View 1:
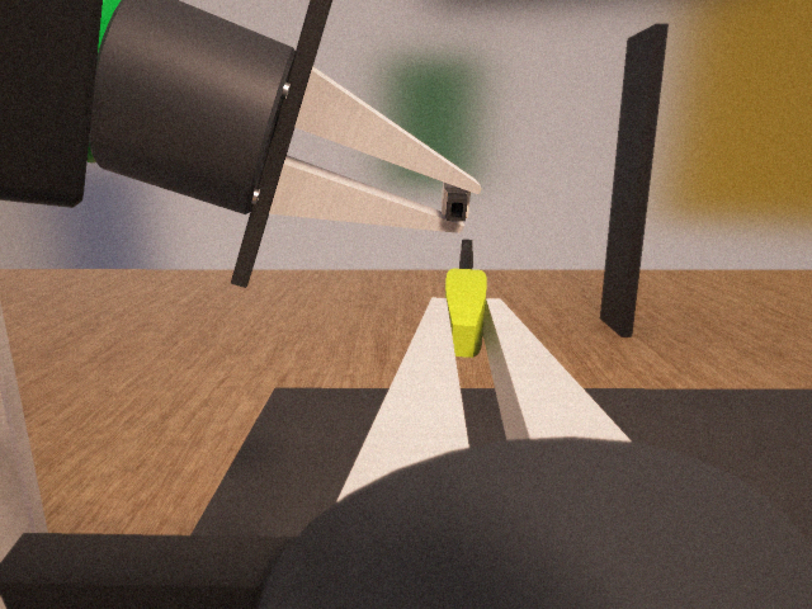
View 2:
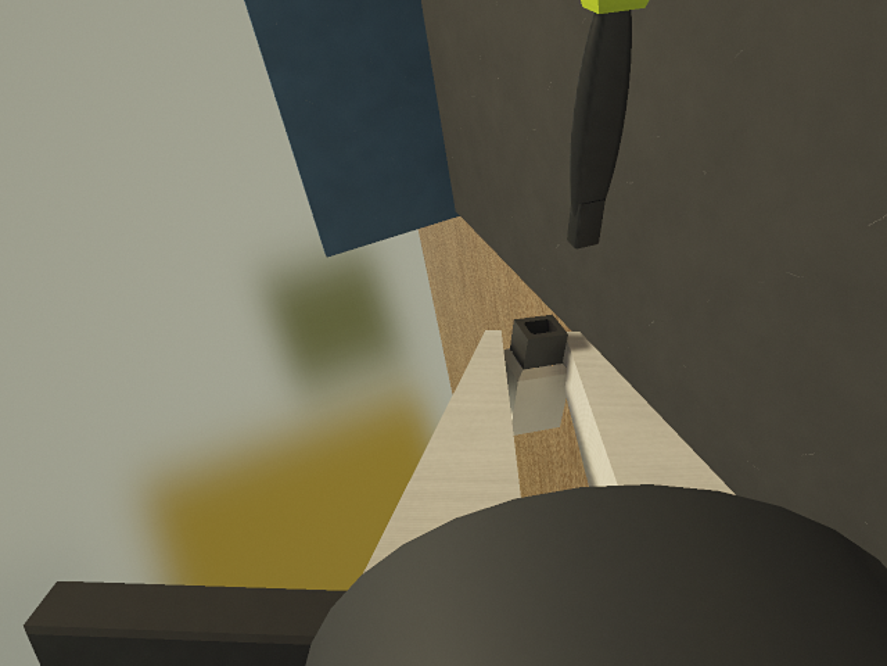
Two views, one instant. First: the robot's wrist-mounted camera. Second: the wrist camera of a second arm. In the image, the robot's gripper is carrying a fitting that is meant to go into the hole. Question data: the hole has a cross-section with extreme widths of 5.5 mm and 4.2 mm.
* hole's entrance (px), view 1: [457, 210]
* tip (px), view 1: [466, 246]
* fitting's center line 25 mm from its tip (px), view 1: [466, 268]
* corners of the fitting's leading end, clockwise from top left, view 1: [461, 238], [472, 239], [471, 253], [460, 253]
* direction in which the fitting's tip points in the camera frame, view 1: [0.11, -0.35, 0.93]
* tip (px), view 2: [582, 241]
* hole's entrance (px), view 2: [540, 326]
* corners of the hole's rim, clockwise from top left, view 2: [523, 322], [549, 318], [558, 330], [531, 334]
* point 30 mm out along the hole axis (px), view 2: [566, 171]
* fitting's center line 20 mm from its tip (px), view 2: [596, 134]
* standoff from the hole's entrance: 15 mm
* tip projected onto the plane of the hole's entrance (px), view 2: [568, 312]
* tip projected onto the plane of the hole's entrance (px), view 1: [464, 230]
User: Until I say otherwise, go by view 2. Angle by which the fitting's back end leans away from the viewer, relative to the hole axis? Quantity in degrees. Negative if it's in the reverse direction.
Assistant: -7.0
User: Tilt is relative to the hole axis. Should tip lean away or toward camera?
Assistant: toward
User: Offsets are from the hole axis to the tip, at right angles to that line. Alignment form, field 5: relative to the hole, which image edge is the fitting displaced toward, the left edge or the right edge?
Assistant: Right edge
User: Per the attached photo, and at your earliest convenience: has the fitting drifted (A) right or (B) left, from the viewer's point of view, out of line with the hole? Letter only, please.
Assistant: A
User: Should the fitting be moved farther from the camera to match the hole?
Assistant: No
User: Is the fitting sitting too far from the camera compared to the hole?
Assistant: Yes
